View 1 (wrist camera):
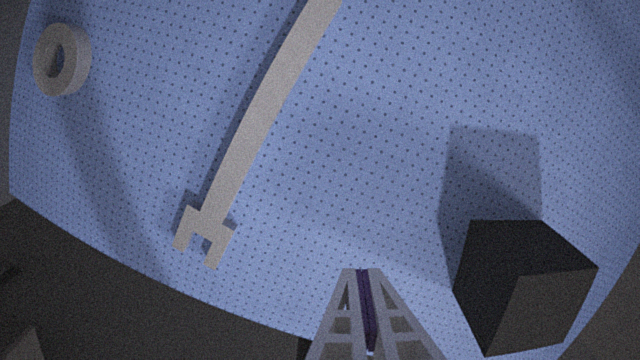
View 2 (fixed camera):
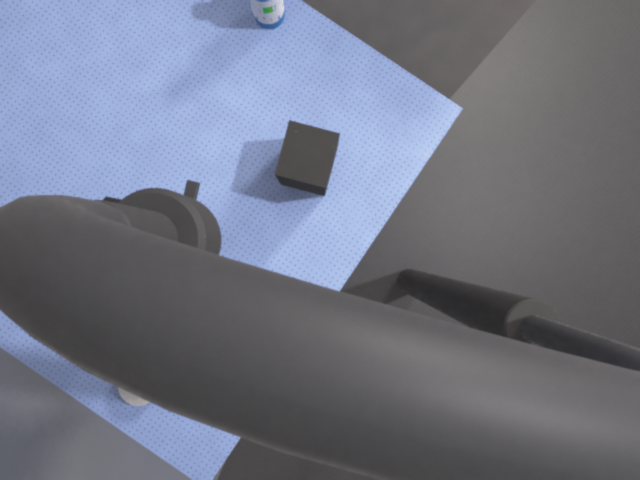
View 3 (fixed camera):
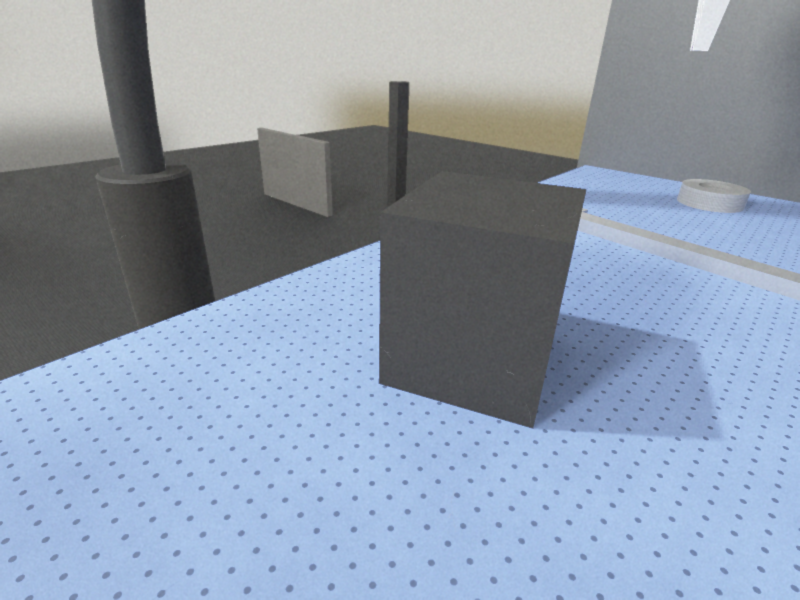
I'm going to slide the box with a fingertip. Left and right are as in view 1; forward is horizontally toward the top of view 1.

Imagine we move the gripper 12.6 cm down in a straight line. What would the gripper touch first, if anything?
Nothing
